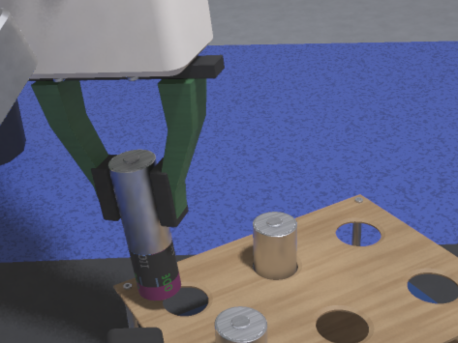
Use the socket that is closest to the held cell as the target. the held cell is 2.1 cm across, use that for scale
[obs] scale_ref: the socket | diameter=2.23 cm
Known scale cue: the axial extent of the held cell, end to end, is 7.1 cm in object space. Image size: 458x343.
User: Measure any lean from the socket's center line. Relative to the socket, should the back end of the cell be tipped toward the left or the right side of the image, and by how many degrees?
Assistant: Toward the right side, 4.7 degrees
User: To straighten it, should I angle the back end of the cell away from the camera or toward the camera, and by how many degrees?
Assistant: Toward the camera, 2.4 degrees
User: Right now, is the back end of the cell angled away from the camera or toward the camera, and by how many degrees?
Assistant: Away from the camera, 2.4 degrees
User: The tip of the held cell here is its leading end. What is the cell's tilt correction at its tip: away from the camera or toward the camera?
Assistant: The tip needs 2.4° away from the camera.
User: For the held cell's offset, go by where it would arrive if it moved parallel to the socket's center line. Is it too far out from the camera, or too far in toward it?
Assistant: Too far out from the camera, 2.1 mm.
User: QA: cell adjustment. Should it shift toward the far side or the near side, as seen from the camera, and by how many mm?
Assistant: Near side, 2.1 mm
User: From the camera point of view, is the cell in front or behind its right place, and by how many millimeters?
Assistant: Behind, 2.1 mm
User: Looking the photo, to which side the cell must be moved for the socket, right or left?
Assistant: Right
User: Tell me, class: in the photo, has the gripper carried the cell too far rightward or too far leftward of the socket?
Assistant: It has carried it too far leftward.
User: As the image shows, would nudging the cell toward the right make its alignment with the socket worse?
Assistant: No
